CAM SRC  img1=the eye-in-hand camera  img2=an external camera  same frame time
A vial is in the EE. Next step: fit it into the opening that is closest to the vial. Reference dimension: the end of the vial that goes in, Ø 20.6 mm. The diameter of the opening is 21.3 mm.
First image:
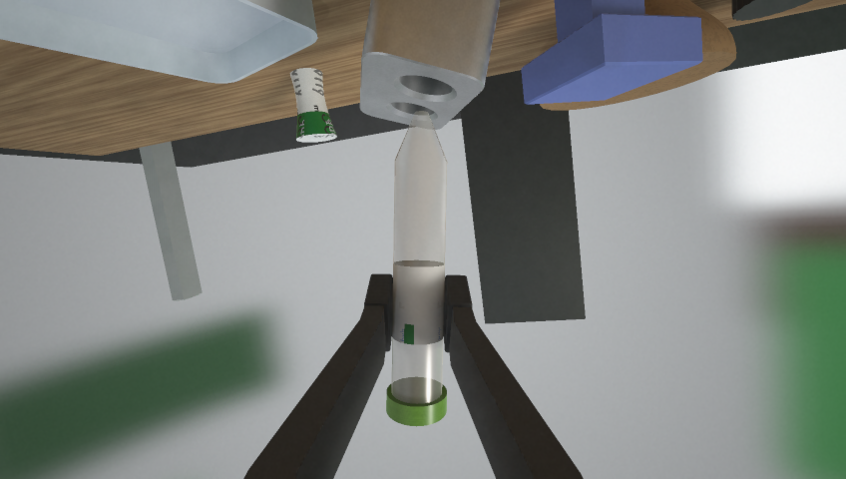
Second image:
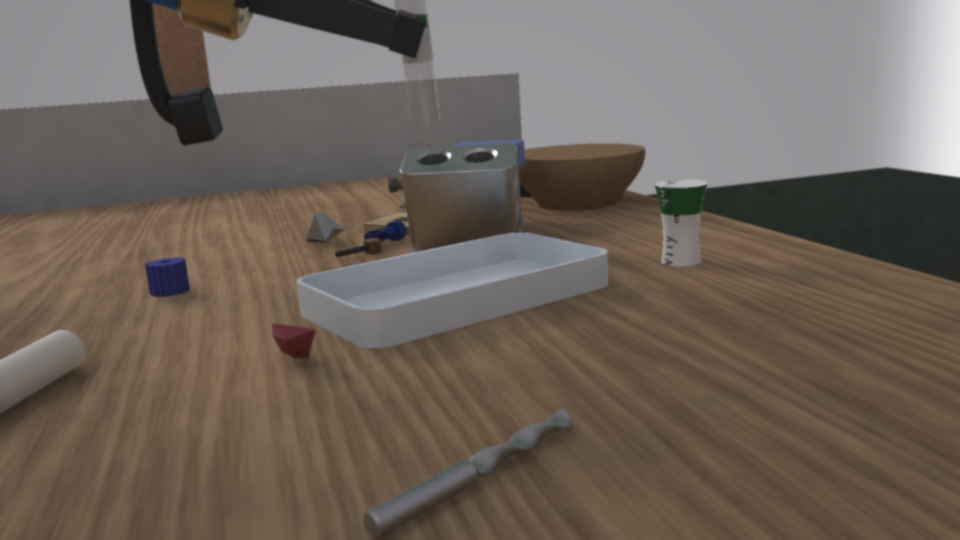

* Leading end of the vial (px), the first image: (421, 112)
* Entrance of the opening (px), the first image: (425, 89)
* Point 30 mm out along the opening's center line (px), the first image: (411, 165)
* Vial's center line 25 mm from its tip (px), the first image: (420, 177)
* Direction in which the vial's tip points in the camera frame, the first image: [0.02, -1.00, -0.06]
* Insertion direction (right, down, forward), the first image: [0.18, -0.98, -0.06]
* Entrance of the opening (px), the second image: (433, 157)
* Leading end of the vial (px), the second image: (428, 145)
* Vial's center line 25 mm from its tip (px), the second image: (424, 110)
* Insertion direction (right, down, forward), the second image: [0.09, 0.84, 0.53]
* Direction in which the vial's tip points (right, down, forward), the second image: [0.10, 0.92, 0.39]
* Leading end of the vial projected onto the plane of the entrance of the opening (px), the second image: (430, 157)
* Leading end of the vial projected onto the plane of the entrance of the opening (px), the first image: (426, 87)
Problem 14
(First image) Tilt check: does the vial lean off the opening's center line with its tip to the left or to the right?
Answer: Left
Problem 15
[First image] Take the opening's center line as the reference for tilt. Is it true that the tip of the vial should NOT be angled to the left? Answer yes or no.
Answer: yes
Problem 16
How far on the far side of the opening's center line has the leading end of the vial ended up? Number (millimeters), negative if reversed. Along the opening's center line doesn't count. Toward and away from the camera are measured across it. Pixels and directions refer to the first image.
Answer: -2.0
